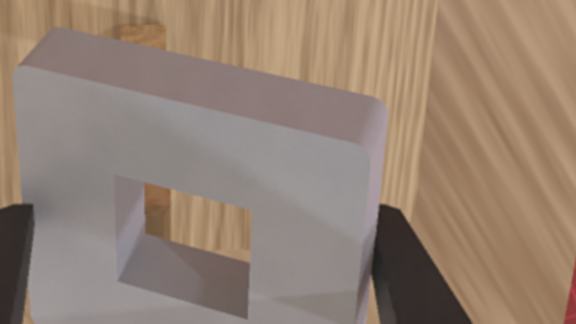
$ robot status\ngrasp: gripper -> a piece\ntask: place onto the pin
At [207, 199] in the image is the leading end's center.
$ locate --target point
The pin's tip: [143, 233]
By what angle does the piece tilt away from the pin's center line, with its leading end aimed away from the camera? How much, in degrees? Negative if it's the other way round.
-3
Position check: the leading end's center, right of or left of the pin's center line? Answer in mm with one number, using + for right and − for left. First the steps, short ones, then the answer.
Leading end at [207, 199], pin at [143, 233]
Gap along the axis ≈ 11.8 mm
Pushed straight on, it lands at [203, 144]
Its miss has a component of 62.8 px right
Scale that way ≈ 7.24 px/mm
Offset = 62.8 / 7.24 = 8.7 mm
Final answer: 8.7
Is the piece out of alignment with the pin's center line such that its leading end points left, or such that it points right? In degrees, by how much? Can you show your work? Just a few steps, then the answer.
Leading end at [207, 199]
10 mm back along its center line: [178, 252]
If it were straight, that would be at [211, 252]
The difference has a component of 32.2 px left
At about 8.4 px/mm, that's 32.2 / 8.4 = 3.8 mm
Its back end leans asin(3.8 / 10) = 22° that way, so its leading end points right
Final answer: Right, 22°
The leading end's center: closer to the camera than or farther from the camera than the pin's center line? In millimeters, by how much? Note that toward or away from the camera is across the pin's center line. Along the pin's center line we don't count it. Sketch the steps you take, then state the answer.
Leading end at [207, 199], pin at [143, 233]
Gap along the axis ≈ 11.8 mm
Pushed straight on, it lands at [203, 144]
Its miss has a component of 86.8 px closer to the camera
Scale that way ≈ 5.88 px/mm
Offset = 86.8 / 5.88 = 14.8 mm
Final answer: Closer, 14.8 mm
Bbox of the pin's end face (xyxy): [122, 216, 163, 249]
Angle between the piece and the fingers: 21°
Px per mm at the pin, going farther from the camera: 5.7
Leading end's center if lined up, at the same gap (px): [142, 292]
